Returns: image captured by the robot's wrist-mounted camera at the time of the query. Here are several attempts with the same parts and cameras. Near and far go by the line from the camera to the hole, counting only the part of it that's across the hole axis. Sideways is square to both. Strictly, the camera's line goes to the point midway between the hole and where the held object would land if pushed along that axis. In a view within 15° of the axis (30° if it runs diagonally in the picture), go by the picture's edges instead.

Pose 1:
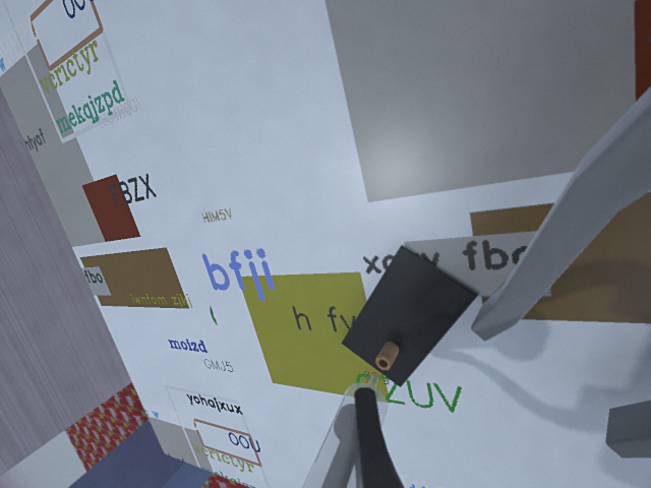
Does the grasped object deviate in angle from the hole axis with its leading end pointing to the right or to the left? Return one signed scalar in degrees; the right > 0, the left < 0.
-5.6

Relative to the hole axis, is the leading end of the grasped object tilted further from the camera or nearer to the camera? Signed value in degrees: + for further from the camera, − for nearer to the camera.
4.0
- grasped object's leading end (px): (374, 377)
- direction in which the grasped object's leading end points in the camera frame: [0.37, -0.32, 0.87]

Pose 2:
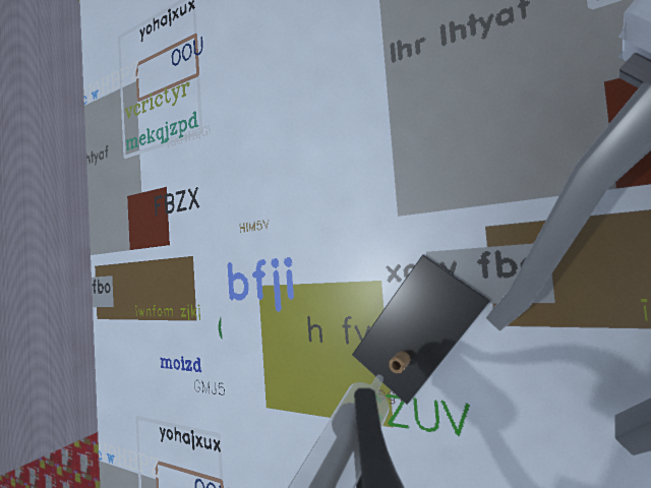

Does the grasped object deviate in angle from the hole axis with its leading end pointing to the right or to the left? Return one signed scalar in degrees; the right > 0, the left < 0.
2.6

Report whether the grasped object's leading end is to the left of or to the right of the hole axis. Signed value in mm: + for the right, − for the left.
0

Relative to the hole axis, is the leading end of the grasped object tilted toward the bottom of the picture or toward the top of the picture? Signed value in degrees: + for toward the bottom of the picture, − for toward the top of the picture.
-20.2
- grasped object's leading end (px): (380, 377)
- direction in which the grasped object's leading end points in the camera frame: [0.47, -0.34, 0.82]

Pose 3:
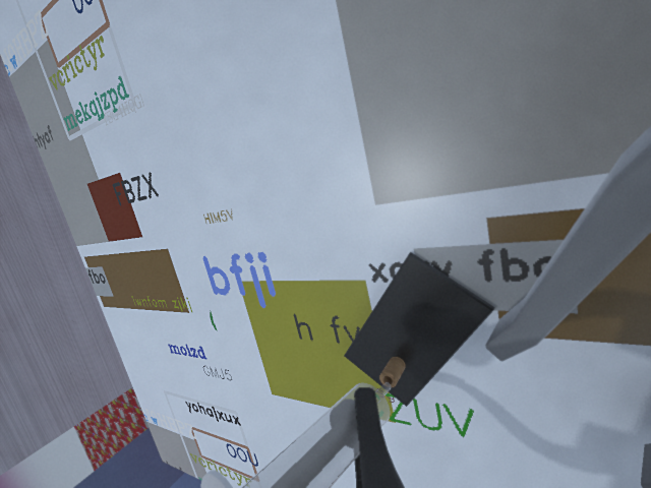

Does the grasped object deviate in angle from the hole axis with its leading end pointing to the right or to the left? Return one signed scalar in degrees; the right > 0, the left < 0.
9.5

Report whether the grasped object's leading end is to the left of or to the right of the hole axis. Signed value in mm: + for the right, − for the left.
1

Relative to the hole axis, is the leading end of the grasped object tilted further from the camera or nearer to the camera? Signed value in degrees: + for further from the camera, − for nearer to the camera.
1.9
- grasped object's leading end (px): (388, 385)
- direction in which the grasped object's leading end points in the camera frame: [0.63, -0.20, 0.75]

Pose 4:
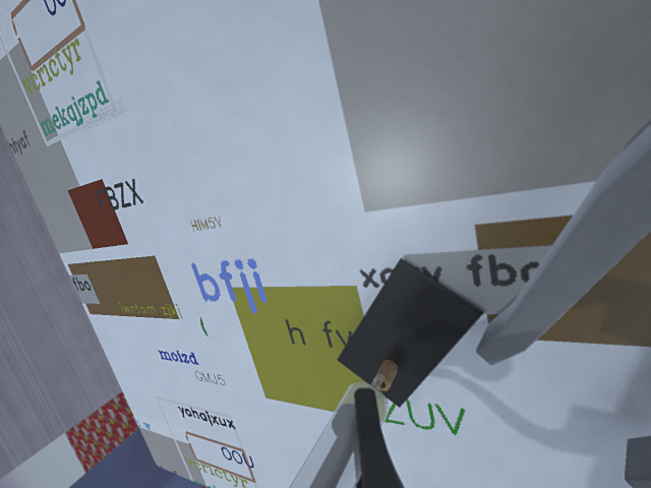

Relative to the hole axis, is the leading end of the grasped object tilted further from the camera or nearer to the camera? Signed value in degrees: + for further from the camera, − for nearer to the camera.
-2.3
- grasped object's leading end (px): (380, 375)
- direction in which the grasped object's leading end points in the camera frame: [0.47, -0.37, 0.80]

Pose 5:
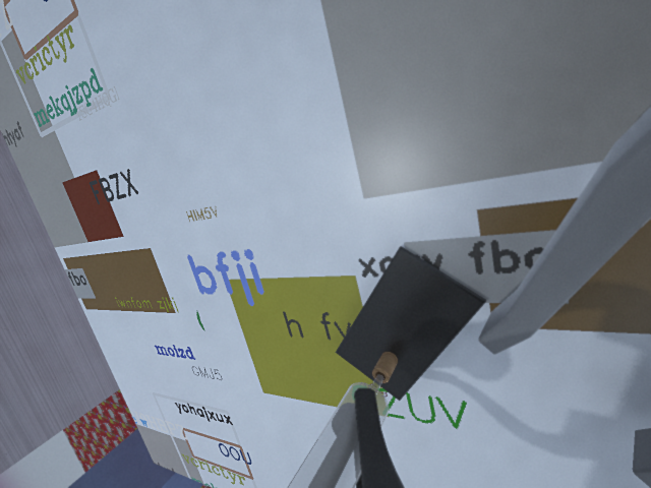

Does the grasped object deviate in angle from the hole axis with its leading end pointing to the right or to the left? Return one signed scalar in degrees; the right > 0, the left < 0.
0.2

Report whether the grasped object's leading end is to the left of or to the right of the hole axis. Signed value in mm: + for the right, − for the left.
0

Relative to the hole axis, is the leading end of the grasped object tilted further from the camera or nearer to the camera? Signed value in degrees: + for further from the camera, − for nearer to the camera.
-0.1
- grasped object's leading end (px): (380, 377)
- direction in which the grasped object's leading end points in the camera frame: [0.47, -0.34, 0.81]

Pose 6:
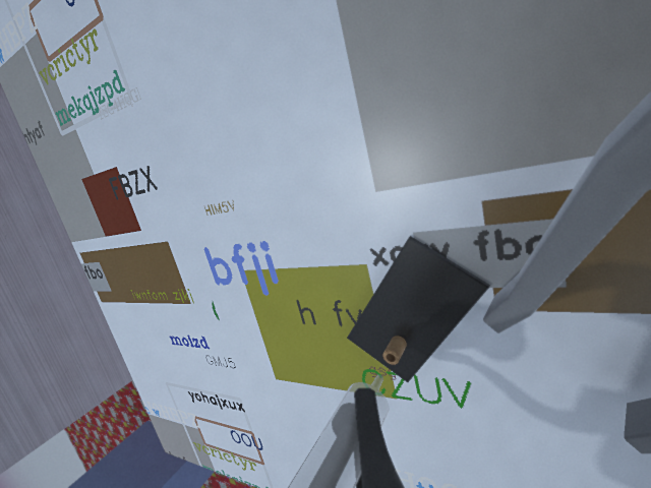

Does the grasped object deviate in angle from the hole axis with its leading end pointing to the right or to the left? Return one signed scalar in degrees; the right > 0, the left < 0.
0.0

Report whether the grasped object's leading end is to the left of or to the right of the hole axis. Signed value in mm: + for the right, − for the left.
0

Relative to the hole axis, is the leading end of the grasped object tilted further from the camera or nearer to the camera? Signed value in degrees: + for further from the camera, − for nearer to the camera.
0.0
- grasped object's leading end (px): (380, 377)
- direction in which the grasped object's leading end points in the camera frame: [0.47, -0.34, 0.82]

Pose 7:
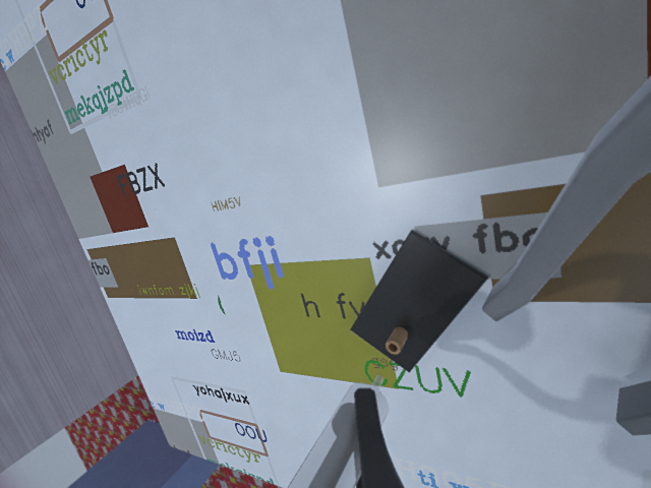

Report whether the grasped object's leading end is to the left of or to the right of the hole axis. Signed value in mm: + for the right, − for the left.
1

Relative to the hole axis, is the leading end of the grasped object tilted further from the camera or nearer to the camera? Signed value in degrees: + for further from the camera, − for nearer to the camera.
0.4
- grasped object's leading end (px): (380, 377)
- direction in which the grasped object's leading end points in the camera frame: [0.47, -0.33, 0.82]

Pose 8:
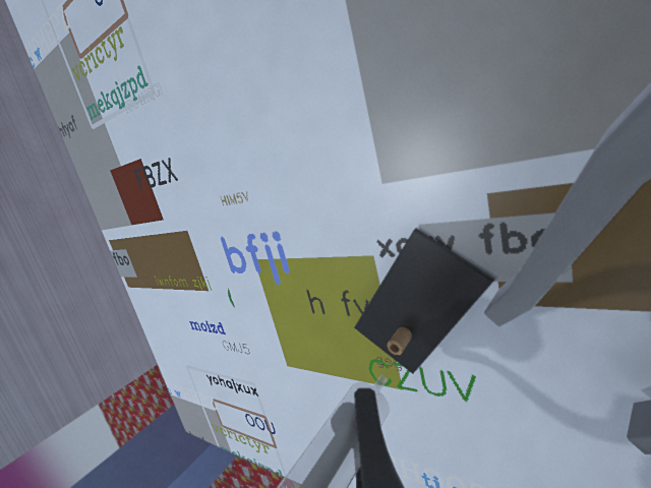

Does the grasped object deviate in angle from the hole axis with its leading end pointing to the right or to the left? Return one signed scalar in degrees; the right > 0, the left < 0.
0.0

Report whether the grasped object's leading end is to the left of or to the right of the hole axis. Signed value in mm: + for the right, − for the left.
3

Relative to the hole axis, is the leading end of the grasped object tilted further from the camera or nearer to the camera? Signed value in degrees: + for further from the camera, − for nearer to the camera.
0.0
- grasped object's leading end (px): (383, 377)
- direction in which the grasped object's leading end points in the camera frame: [0.53, -0.34, 0.77]
